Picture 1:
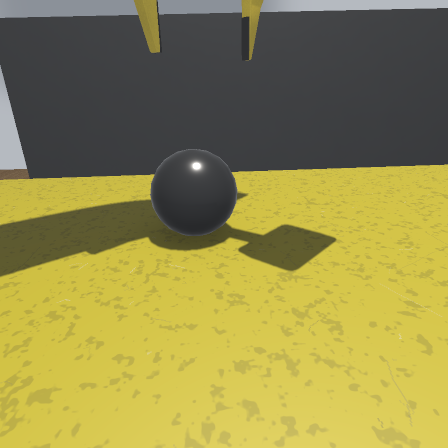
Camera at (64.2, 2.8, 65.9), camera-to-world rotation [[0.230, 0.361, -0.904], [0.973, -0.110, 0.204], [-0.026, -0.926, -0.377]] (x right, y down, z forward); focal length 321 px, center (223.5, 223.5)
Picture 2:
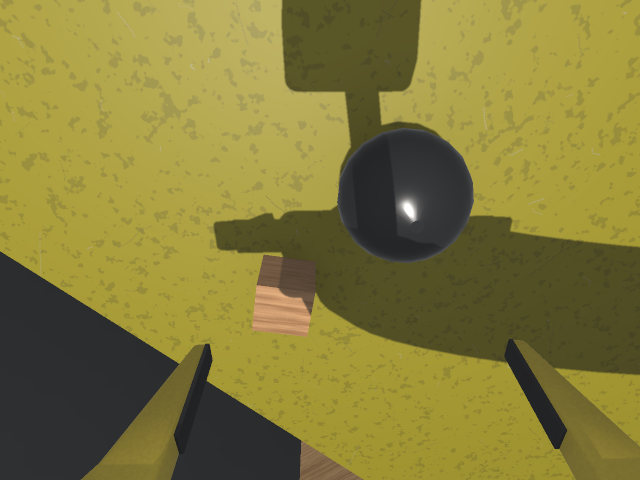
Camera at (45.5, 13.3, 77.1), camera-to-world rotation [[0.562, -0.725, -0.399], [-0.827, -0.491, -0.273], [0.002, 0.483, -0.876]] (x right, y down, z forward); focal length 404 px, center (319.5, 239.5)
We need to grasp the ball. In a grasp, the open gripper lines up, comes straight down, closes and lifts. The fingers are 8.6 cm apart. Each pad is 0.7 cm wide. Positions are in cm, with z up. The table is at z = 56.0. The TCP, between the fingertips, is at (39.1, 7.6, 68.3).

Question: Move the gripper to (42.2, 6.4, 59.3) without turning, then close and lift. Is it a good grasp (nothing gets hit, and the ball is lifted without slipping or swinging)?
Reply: Yes.
